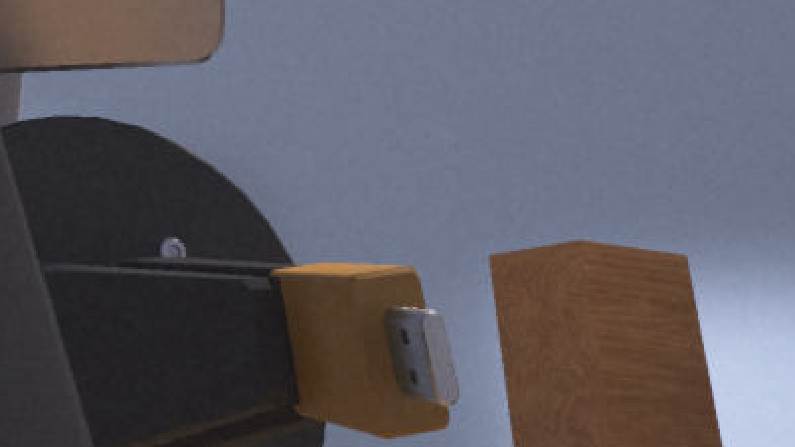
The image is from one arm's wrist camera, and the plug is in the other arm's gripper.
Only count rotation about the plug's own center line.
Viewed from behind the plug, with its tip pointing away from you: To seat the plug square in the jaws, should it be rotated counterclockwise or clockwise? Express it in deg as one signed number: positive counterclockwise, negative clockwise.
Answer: 5.1

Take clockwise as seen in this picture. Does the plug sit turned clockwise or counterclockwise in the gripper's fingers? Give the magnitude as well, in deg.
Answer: 5.1 degrees counterclockwise

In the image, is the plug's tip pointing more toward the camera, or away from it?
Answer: Toward

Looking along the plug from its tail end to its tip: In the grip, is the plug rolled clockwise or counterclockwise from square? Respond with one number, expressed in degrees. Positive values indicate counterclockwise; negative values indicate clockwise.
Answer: -5.1
